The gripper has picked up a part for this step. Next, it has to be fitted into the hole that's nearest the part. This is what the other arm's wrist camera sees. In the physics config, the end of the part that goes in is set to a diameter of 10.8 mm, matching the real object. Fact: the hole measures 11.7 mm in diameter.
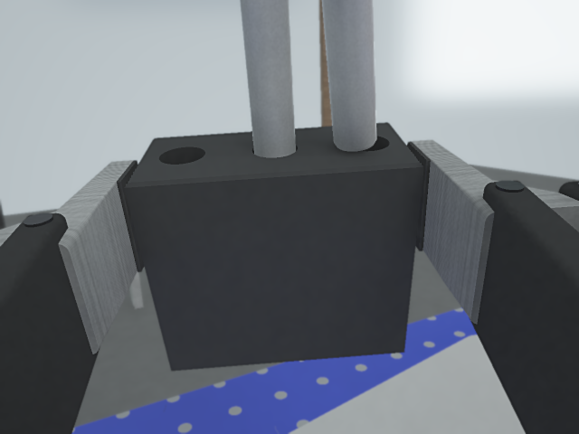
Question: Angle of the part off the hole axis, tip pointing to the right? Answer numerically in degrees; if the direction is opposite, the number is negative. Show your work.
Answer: Tip at (355, 142)
30 mm back along its center line: (348, 15)
If it were straight, that would be at (358, 13)
The difference has a component of 9.7 px to the left
At about 4.65 px/mm, that's 9.7 / 4.65 = 2.1 mm
Its back end leans asin(2.1 / 30) = 4° that way, so its tip points to the right
So: +4
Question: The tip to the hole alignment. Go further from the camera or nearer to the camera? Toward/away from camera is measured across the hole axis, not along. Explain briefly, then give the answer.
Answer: Tip at (355, 142), hole at (366, 142)
Gap along the axis ≈ 1.2 mm
Pushed straight in, it lands at (355, 147)
Its miss has a component of 4.6 px nearer to the camera
Scale that way ≈ 1.42 px/mm
Offset = 4.6 / 1.42 = 3.2 mm
So: Further
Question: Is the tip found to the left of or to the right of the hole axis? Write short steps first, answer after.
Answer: Tip at (355, 142), hole at (366, 142)
Gap along the axis ≈ 1.2 mm
Pushed straight in, it lands at (355, 147)
Its miss has a component of 11.2 px to the left
Scale that way ≈ 3.96 px/mm
Offset = 11.2 / 3.96 = 2.8 mm
So: Left
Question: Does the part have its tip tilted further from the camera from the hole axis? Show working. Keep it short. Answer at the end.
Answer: If it were straight, the part would be seen about 69° from end-on
It's seen about 65° from end-on
Its back end leans 69 - 65 = 4° nearer to the camera, so its tip points further from the camera
So: Yes
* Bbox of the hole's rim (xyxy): [343, 135, 389, 151]
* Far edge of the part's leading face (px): (355, 134)
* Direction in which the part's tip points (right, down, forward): [0.13, 0.82, 0.55]
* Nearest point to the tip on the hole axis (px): (366, 138)
